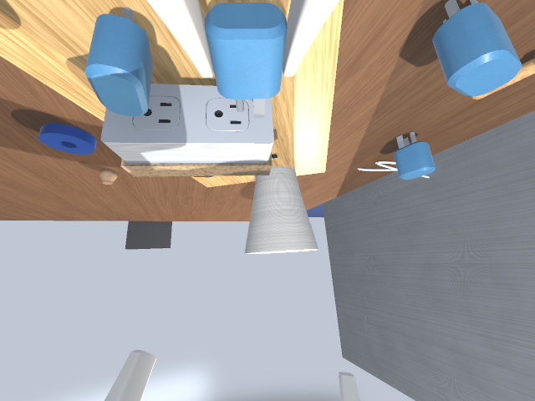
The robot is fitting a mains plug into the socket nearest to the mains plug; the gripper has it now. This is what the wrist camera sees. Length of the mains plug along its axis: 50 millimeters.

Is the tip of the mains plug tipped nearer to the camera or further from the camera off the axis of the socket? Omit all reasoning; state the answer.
Nearer
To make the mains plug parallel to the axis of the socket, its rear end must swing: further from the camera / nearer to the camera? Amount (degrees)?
Nearer, 6°
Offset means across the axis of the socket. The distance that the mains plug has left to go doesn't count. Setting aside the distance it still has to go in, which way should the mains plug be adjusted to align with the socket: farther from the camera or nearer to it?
Farther
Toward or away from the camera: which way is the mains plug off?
Toward the camera
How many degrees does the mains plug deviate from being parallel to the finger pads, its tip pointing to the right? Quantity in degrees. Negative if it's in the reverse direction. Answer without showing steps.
0
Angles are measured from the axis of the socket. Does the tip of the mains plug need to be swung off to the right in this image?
No.
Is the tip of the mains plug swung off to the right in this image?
Yes.
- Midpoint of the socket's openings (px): (227, 114)
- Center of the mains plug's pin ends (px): (250, 109)
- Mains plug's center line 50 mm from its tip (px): (245, 16)
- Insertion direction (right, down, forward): [-0.11, 0.28, 0.95]
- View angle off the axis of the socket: 37°
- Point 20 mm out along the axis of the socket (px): (225, 92)
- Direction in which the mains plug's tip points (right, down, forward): [-0.03, 0.38, 0.92]
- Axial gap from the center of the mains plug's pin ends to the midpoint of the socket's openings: 12.4 mm
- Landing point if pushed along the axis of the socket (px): (249, 121)
